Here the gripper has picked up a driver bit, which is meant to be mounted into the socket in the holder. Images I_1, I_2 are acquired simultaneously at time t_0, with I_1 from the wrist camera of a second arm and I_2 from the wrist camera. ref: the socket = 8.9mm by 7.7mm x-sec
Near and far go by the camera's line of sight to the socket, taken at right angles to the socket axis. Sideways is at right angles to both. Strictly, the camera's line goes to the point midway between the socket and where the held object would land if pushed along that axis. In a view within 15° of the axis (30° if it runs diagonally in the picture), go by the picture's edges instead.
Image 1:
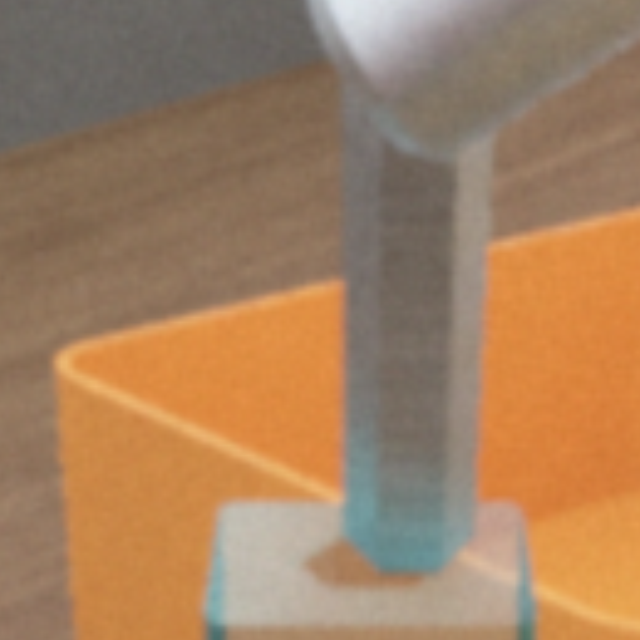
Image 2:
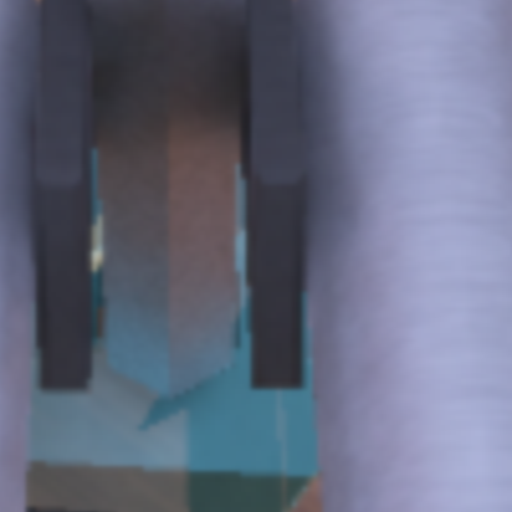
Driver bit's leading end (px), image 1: [408, 543]
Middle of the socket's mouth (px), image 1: [370, 559]
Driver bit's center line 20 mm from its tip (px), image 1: [415, 239]
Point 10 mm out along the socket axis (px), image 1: [370, 402]
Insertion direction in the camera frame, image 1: [0.00, 0.85, 0.53]
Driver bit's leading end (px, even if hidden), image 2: [169, 334]
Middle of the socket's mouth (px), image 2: [166, 303]
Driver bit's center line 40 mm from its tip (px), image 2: [166, 29]
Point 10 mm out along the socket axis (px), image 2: [202, 236]
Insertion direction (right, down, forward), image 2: [-0.20, 0.47, 0.86]
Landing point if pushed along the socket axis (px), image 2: [165, 341]
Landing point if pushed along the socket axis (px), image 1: [408, 560]

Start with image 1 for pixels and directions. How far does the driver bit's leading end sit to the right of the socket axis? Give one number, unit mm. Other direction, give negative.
2

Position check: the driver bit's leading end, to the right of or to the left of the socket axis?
Right

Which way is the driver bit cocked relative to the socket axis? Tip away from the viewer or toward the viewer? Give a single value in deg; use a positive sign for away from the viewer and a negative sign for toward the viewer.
11

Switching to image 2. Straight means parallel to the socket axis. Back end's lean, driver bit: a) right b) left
b
